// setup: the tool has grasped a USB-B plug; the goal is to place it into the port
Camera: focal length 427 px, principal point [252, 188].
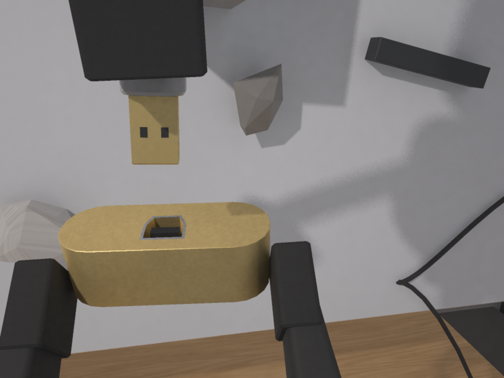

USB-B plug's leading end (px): [157, 160]
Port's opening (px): [164, 227]
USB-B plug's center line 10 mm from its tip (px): [155, 104]
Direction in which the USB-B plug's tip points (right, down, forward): [-0.03, 0.96, 0.29]
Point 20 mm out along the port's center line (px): [153, 146]
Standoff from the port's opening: 0.0211 m
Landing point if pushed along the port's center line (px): [169, 250]
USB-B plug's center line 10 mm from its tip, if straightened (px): [150, 107]

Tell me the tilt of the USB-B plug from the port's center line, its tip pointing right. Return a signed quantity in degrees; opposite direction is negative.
-5.6

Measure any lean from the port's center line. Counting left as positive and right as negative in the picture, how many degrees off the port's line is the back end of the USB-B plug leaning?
-5.6°

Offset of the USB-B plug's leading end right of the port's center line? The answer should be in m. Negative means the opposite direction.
0.0004

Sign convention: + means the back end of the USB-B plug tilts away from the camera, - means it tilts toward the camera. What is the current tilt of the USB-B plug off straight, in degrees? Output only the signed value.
+13.0

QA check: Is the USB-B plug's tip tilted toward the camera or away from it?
The tip is tilted 13.0° toward the camera.

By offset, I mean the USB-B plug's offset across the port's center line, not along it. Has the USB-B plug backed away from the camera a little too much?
No

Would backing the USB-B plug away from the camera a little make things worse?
No

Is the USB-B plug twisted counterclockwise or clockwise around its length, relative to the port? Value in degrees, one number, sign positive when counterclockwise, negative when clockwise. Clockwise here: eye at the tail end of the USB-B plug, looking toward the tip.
4.6

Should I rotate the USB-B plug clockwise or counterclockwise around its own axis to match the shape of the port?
Clockwise
